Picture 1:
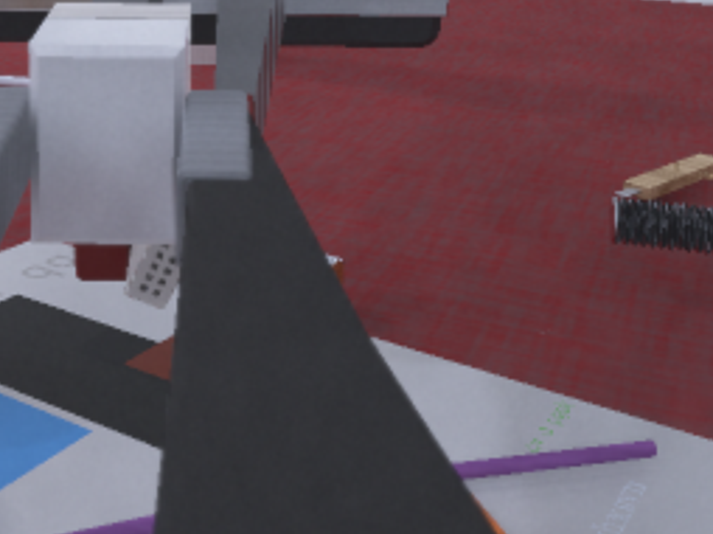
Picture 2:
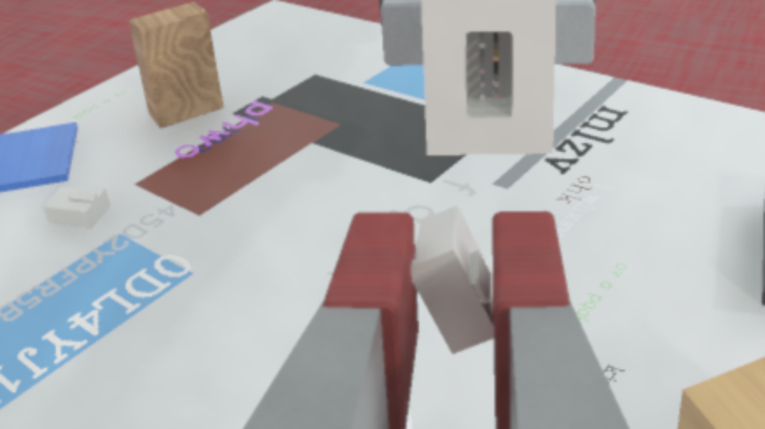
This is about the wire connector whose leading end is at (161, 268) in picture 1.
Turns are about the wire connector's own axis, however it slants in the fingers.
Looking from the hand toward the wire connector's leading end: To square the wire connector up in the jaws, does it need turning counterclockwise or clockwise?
Clockwise
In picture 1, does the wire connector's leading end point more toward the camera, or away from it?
Toward
